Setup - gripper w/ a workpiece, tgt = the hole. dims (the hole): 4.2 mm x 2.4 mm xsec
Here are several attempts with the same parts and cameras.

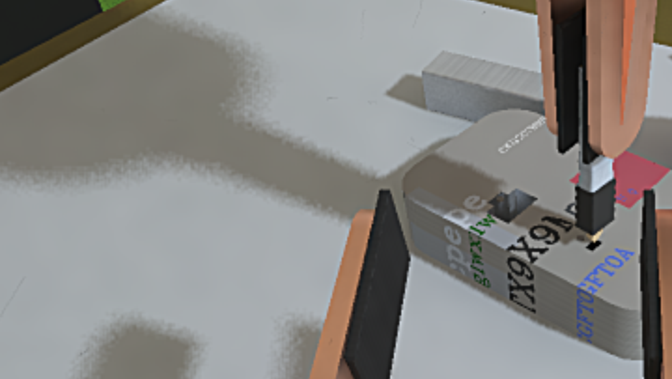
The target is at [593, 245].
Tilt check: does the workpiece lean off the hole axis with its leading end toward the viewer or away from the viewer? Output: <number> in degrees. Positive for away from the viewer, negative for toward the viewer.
0

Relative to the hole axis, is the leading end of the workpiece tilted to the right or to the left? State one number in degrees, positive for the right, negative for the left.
0

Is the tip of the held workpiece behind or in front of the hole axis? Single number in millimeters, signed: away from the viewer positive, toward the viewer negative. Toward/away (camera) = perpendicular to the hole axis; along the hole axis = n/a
1.3

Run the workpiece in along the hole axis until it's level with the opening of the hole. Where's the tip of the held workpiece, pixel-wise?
[594, 241]

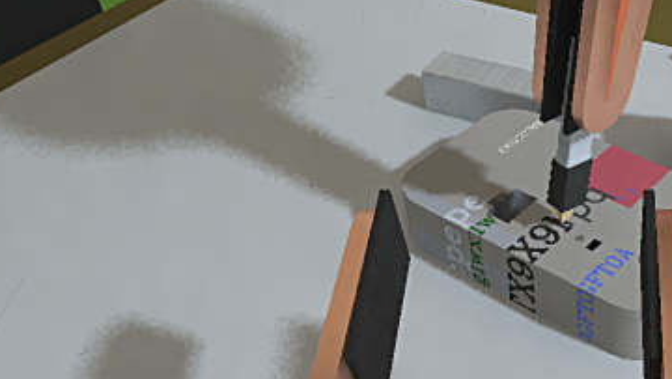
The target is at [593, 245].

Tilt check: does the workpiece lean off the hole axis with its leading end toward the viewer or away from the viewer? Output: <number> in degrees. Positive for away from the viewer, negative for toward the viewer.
-3

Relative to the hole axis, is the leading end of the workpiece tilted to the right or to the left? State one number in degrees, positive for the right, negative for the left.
-7

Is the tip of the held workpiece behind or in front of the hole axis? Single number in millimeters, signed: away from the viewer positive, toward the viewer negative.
6.0

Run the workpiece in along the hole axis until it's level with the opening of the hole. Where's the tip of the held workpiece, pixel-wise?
[563, 228]

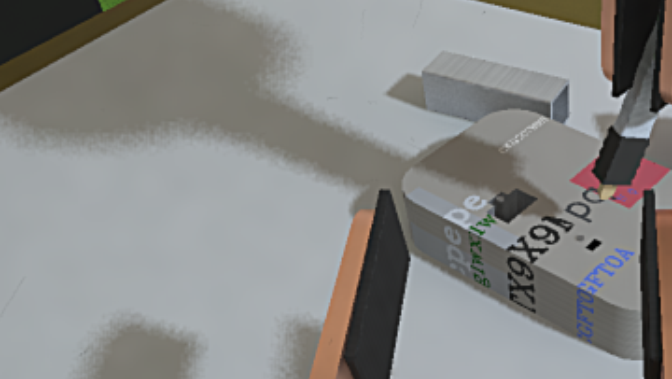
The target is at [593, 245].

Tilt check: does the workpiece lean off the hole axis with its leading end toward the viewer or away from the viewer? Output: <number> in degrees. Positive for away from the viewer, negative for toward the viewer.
-10

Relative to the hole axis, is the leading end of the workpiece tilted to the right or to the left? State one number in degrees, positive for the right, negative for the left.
-19

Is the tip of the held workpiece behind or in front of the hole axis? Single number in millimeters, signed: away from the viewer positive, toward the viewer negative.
2.8

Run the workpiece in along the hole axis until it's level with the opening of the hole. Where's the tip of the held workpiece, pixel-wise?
[601, 237]

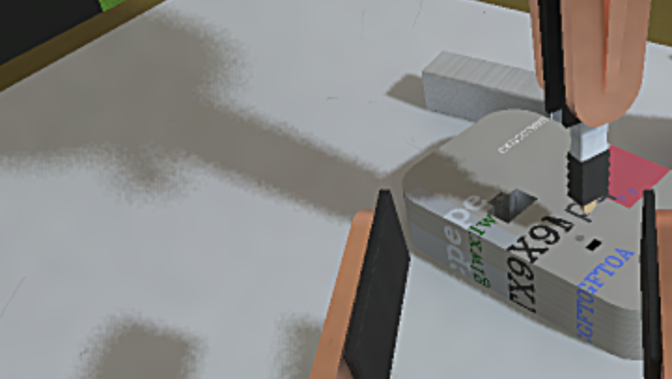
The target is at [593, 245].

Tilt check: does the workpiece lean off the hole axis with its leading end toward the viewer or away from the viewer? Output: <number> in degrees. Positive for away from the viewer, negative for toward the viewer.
0

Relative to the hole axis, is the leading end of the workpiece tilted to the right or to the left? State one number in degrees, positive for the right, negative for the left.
0

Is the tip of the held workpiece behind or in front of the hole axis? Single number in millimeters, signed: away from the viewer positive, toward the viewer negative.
3.1

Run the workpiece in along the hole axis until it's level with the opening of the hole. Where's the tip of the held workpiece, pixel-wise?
[587, 236]

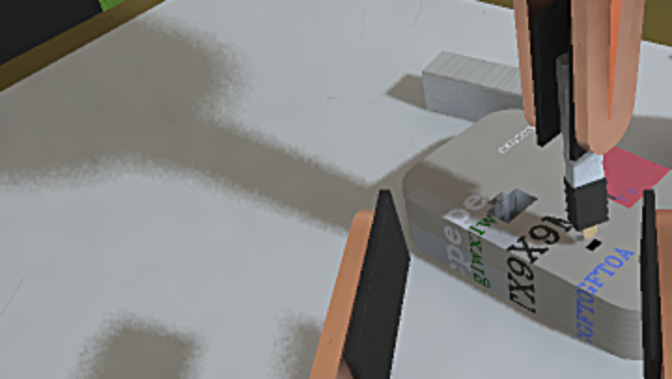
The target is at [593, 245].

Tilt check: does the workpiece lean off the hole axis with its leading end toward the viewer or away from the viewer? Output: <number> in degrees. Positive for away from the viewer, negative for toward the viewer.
0

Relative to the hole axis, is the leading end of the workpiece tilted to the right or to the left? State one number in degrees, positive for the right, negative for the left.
4

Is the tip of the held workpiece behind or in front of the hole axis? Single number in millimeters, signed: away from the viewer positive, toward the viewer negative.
-1.4

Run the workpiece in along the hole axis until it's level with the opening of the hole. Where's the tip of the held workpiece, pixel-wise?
[589, 248]

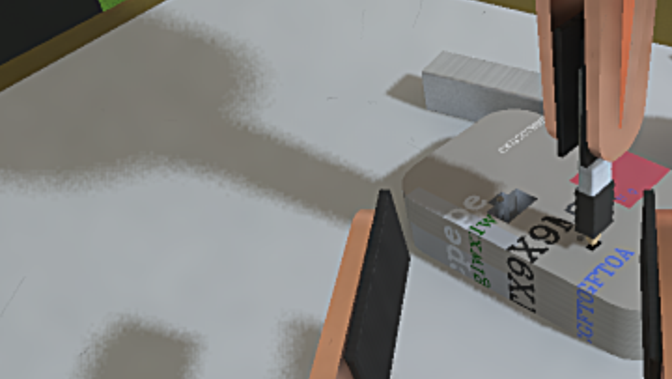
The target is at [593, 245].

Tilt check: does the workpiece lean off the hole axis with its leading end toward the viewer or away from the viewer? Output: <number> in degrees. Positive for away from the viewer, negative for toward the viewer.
0

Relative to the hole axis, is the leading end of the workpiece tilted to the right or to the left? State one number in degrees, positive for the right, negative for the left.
0

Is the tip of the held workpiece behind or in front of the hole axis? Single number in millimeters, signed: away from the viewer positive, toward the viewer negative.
0.0

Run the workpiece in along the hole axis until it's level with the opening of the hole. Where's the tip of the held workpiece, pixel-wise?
[593, 245]

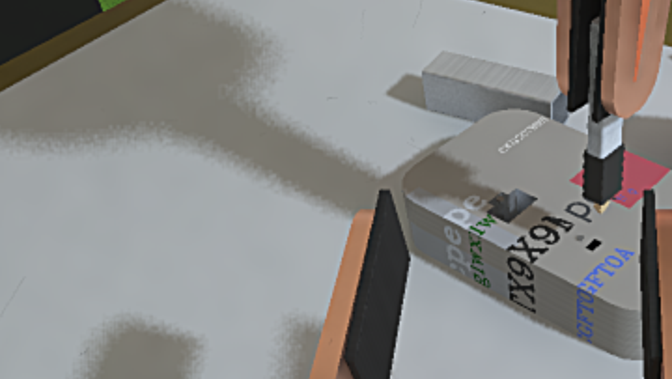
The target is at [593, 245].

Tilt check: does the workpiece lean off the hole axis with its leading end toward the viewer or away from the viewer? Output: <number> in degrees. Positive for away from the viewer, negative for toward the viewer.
-1

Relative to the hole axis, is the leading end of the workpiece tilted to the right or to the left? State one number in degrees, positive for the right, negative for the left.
-1

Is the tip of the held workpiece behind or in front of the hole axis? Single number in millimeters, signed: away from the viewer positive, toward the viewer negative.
0.0

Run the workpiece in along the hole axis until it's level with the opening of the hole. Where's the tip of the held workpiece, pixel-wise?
[600, 245]

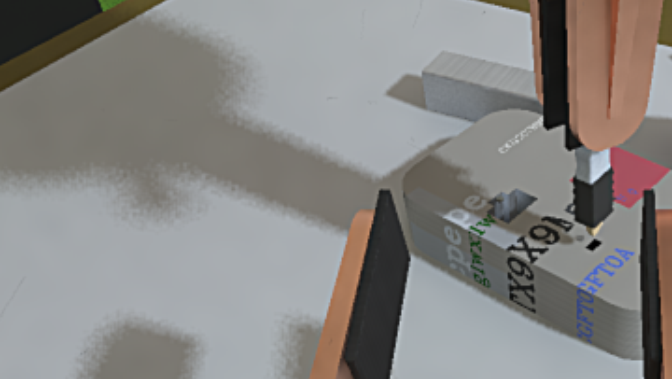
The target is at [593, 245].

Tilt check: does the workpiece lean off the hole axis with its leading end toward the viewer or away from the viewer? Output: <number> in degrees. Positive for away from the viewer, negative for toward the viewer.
-1

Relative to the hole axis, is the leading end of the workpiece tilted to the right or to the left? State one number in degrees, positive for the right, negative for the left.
2

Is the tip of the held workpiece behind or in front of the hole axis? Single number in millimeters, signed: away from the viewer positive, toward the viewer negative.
-1.9

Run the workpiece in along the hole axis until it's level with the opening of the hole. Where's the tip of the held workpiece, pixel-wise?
[593, 250]
